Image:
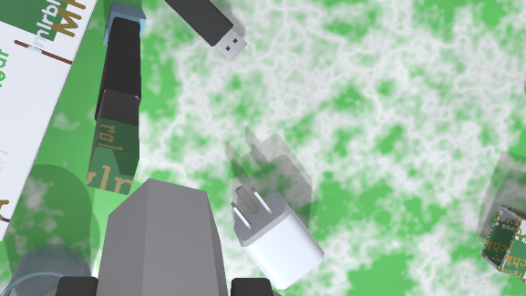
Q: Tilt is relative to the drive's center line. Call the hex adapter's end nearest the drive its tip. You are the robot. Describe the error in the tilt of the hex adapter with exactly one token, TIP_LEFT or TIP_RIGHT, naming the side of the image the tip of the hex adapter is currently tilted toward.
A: TIP_RIGHT
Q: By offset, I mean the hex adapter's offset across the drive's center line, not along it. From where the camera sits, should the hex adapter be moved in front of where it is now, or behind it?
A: in front
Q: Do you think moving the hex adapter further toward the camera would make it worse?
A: No
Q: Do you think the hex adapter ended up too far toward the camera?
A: No
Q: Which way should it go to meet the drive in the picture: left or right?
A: Left
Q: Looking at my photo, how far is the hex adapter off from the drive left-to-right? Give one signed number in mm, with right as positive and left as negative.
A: +10.5 mm
